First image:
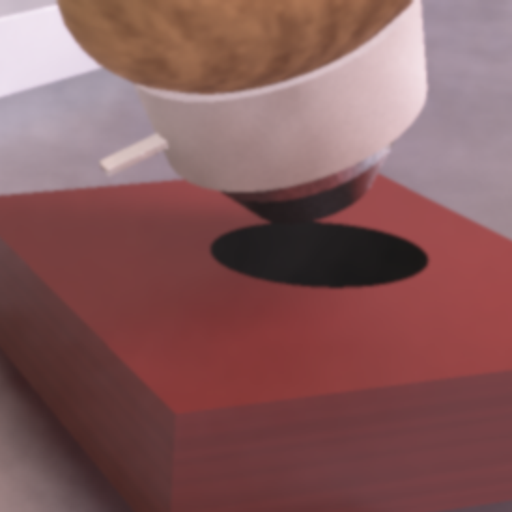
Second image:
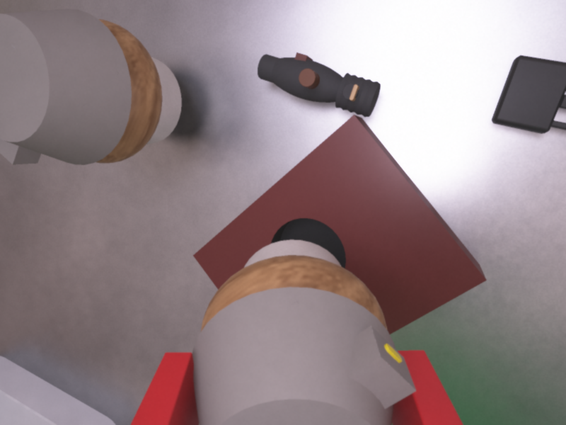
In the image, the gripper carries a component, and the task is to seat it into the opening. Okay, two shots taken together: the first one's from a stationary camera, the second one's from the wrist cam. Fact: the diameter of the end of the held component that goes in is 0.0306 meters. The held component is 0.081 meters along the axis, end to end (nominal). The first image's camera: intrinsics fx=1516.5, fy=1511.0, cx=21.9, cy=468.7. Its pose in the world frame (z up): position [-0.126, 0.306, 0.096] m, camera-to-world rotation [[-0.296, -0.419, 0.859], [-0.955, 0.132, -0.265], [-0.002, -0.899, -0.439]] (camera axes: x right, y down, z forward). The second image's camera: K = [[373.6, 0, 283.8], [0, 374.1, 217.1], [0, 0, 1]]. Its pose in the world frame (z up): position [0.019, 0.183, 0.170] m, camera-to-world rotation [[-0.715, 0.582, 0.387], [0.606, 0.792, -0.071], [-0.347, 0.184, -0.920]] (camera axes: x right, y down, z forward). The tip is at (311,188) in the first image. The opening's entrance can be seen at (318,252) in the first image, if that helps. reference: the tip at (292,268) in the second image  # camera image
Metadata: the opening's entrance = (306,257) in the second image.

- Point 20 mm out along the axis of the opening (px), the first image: (328,129)
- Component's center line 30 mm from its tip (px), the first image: (268,19)
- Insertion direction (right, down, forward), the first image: [0.00, 0.90, 0.44]
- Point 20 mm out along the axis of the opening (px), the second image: (291,271)
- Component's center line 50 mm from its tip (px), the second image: (293,358)
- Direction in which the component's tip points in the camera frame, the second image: [0.01, -0.40, 0.92]
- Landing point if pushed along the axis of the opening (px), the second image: (299,262)
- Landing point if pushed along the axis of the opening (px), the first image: (306,245)
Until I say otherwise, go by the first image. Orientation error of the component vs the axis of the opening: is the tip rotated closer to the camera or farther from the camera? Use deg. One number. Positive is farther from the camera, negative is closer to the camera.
17
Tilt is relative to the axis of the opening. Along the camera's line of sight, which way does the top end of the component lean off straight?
Toward the camera
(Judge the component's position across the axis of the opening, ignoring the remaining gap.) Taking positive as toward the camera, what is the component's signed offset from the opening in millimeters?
-4 mm
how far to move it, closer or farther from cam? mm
closer, 4 mm
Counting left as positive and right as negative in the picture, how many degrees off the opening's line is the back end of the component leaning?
16°
